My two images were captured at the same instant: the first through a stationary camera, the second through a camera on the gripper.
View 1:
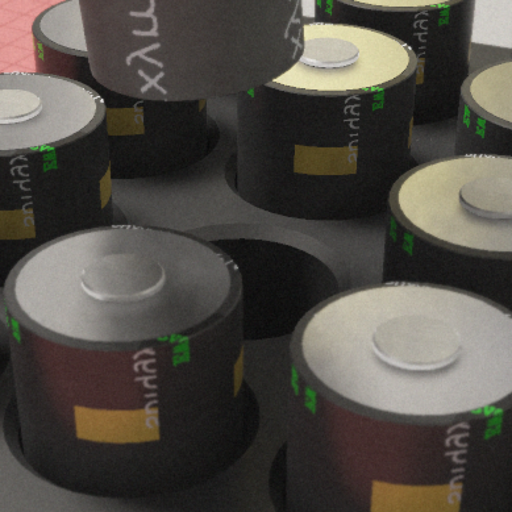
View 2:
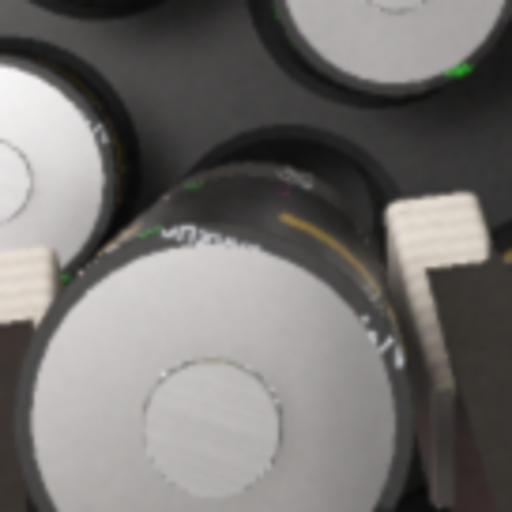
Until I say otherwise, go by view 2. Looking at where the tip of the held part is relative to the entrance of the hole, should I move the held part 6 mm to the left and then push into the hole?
No. That move goes the wrong way. Tilt the held part's rear end 5° to the right, pivoting on its tip. Move the held part 6 mm to the right. Then guide it straight in.
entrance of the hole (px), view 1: (239, 278)
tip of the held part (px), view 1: (197, 55)
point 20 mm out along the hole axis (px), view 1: (239, 171)
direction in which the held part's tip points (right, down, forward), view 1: [0.08, 0.77, 0.64]
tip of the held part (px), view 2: (253, 297)
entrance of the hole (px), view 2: (287, 253)
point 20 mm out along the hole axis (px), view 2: (295, 272)
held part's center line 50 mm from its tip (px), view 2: (222, 393)
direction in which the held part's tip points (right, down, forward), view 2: [0.05, -0.12, 0.99]
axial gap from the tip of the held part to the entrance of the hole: 39 mm
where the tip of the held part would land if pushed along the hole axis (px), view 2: (244, 255)
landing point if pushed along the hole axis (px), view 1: (202, 277)
